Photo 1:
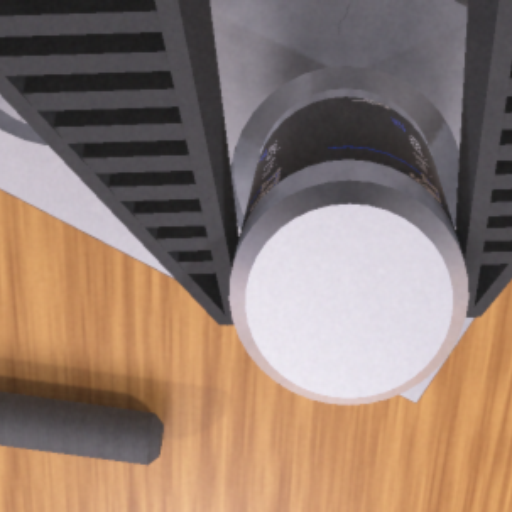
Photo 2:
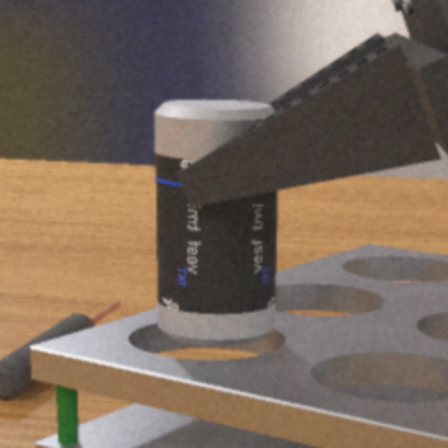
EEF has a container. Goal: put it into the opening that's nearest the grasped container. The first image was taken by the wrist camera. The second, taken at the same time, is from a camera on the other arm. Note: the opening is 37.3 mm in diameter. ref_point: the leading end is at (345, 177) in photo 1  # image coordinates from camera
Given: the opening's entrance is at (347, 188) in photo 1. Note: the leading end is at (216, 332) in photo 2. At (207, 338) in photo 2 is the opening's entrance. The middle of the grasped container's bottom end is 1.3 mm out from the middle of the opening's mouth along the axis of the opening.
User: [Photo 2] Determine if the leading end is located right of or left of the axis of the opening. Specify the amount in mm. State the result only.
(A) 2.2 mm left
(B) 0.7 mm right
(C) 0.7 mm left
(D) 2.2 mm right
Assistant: D
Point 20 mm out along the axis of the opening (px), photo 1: (348, 229)
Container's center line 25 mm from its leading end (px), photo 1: (347, 229)
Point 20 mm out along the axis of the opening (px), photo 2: (207, 254)
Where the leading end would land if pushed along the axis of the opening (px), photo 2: (216, 338)
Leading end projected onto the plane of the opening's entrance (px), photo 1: (345, 175)
